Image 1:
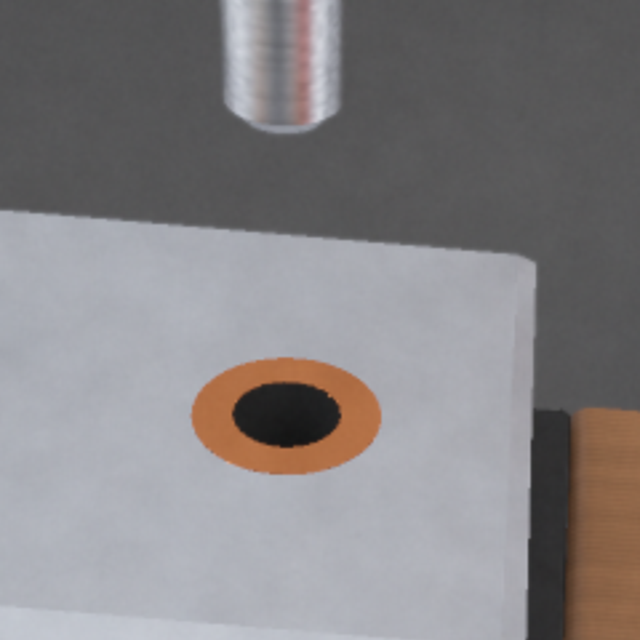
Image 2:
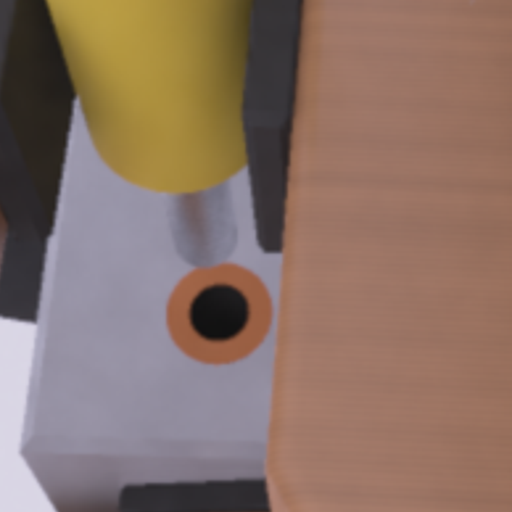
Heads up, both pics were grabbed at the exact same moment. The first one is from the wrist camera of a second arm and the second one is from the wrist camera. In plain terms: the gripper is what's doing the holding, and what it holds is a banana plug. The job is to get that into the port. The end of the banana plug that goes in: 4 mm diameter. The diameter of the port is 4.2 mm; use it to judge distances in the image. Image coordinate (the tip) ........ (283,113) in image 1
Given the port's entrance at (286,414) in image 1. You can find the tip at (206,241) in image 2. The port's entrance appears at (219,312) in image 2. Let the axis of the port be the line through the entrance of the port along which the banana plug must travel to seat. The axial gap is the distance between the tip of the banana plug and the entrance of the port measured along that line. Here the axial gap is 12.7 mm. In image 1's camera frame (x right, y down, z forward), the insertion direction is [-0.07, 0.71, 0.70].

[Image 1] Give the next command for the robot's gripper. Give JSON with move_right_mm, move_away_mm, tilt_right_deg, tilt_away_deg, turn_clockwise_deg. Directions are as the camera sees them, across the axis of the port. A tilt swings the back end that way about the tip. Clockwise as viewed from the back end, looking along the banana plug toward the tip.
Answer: {"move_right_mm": 0.0, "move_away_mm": 0.0, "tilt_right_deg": 0, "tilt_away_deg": 0, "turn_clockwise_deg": 0}
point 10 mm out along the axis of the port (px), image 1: (284,184)
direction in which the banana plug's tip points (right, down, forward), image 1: [-0.07, 0.71, 0.70]
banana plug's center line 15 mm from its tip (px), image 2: (185,133)
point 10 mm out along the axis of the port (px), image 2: (210,257)
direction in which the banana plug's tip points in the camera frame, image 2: [-0.01, 0.53, 0.85]
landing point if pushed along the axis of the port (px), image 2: (218,312)
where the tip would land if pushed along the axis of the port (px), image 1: (286,415)
